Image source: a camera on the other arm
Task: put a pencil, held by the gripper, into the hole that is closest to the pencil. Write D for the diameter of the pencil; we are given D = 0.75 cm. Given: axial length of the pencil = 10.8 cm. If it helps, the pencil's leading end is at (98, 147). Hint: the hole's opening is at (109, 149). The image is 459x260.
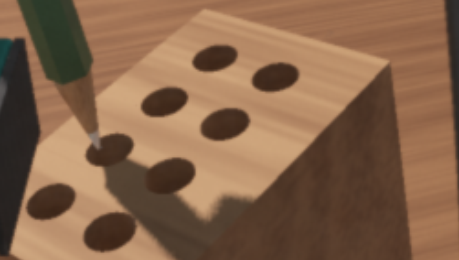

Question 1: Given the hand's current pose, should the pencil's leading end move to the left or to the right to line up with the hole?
Right
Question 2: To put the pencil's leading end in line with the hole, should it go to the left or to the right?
Right
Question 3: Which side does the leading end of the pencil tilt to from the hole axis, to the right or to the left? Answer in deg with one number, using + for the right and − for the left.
0
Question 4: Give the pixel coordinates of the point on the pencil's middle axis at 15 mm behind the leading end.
(70, 71)
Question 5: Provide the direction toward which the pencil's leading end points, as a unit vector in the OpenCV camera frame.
[0.18, 0.76, 0.62]
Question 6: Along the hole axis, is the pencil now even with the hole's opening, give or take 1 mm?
Yes
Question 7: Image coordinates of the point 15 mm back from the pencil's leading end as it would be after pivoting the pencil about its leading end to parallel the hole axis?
(70, 71)
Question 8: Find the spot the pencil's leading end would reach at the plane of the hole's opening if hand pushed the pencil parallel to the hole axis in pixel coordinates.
(99, 148)
